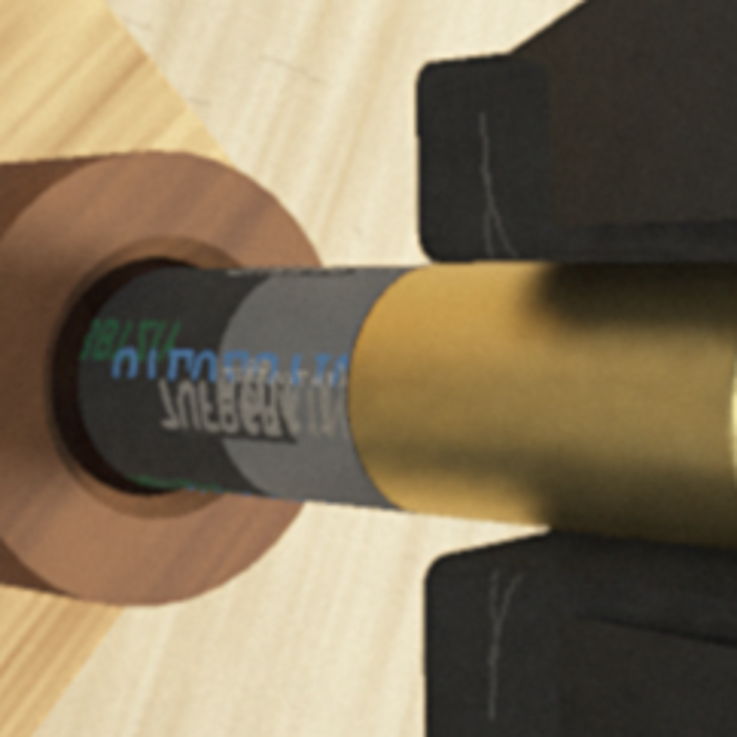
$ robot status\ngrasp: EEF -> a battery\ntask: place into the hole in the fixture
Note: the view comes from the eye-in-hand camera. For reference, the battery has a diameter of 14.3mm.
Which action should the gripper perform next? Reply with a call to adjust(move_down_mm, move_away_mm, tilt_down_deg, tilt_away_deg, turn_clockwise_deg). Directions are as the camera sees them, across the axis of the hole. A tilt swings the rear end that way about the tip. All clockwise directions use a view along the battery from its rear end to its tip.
adjust(0.0, 0.0, 0, 0, 0)

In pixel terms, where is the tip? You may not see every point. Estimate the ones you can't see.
(172, 376)

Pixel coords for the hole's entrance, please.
(171, 376)

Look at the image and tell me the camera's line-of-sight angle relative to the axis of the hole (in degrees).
36

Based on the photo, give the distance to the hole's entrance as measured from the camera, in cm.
11.4 cm

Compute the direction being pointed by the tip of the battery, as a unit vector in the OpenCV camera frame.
[-0.81, 0.02, 0.58]

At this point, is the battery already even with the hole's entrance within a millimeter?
yes

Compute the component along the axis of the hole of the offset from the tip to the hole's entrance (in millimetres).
0.2

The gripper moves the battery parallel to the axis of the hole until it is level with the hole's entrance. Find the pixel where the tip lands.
(170, 376)

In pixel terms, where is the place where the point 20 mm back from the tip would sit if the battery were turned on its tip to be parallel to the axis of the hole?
(385, 386)
